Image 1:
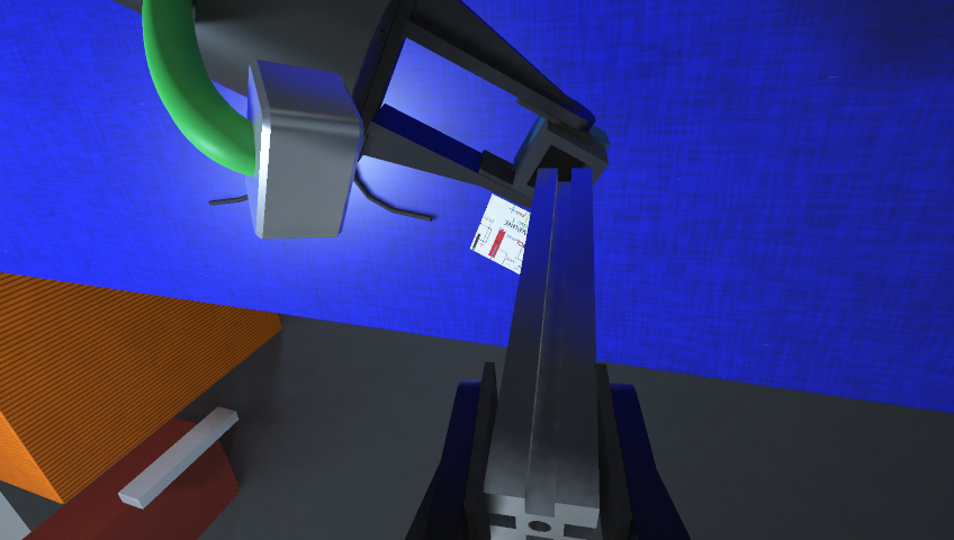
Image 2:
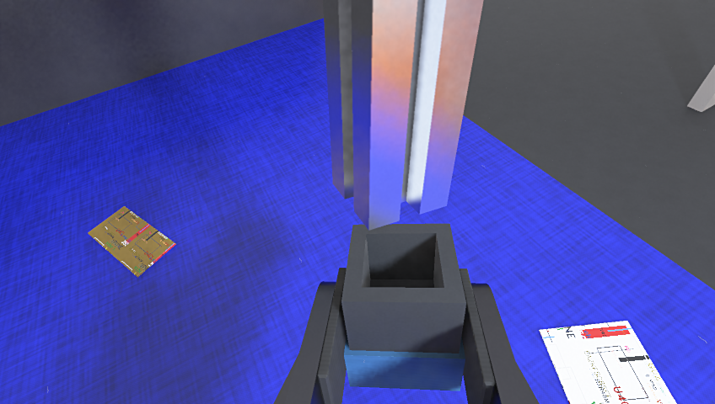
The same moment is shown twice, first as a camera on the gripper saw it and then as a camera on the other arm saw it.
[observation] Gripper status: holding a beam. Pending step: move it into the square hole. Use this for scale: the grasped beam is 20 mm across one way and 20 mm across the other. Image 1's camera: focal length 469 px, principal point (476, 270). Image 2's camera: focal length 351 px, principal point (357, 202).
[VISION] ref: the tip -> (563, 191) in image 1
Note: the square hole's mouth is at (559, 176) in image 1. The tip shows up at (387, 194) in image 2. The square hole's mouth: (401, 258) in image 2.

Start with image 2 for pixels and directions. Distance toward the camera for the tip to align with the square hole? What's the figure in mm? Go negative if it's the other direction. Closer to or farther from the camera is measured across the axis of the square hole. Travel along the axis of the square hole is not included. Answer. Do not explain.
0.2

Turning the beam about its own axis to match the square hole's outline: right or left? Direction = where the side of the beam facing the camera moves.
Left

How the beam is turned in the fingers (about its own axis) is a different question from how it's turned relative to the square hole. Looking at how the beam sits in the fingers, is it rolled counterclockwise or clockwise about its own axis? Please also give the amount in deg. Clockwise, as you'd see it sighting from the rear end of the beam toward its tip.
Clockwise, 0.9°

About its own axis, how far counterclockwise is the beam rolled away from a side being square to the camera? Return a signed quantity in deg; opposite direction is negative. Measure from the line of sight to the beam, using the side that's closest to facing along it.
31.1

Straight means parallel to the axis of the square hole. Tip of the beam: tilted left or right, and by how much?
Left by 4.6°

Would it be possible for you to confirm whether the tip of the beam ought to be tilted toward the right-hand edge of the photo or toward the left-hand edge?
It ought to be tilted toward the right-hand edge.
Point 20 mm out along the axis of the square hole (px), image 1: (559, 196)
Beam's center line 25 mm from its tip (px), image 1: (561, 226)
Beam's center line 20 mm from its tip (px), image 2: (391, 114)
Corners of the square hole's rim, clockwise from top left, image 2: (366, 233), (436, 233), (444, 287), (361, 287)
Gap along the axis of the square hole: 21.2 mm
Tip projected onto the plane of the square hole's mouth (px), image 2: (389, 257)
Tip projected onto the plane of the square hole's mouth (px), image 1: (563, 170)

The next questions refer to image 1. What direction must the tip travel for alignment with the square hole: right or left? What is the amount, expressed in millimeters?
Left, 1.8 mm

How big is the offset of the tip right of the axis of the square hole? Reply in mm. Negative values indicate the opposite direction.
1.8
